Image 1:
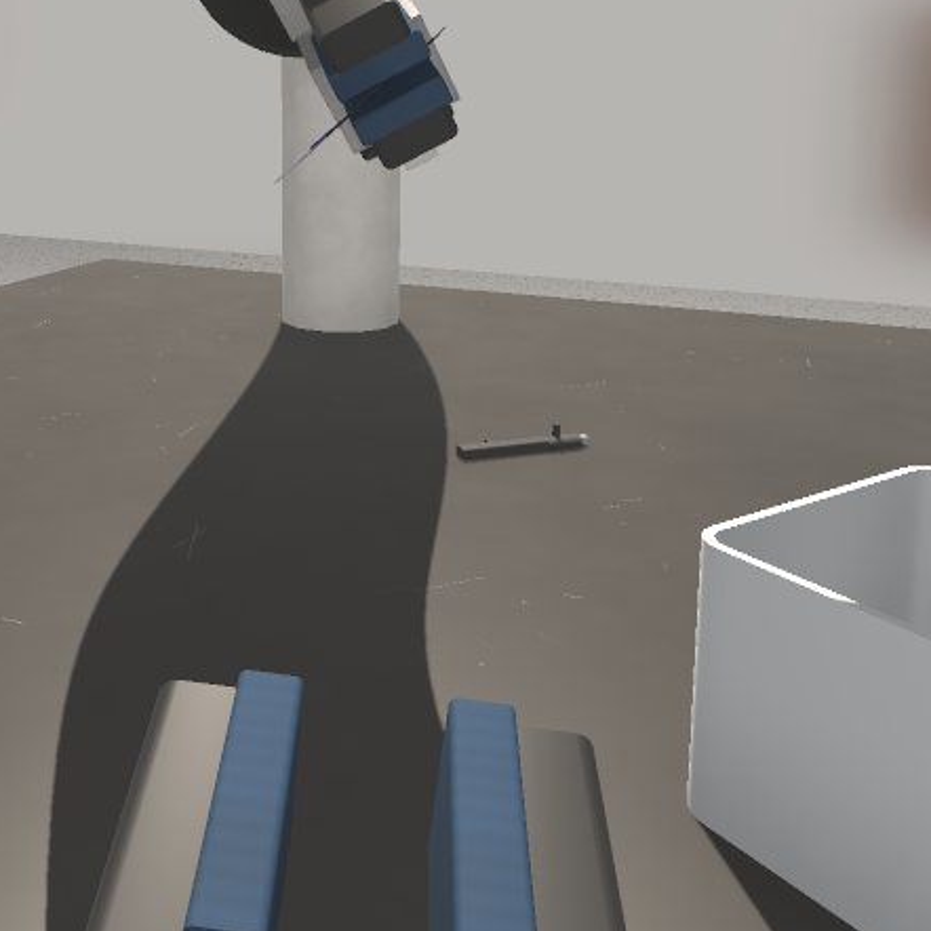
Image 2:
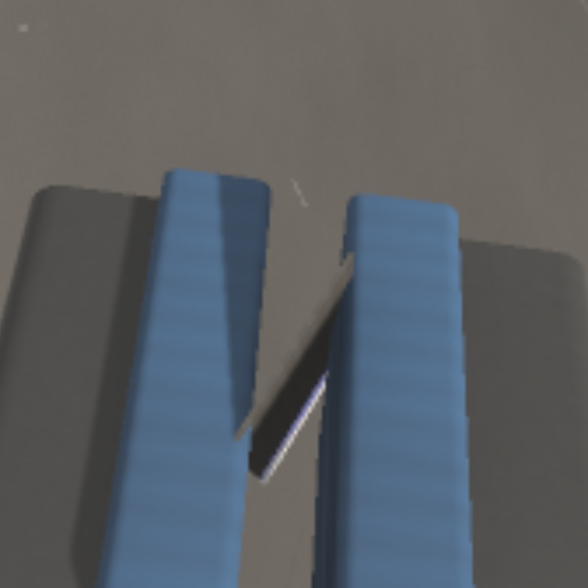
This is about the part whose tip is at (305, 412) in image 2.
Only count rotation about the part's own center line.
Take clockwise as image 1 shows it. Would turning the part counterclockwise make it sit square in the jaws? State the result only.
No
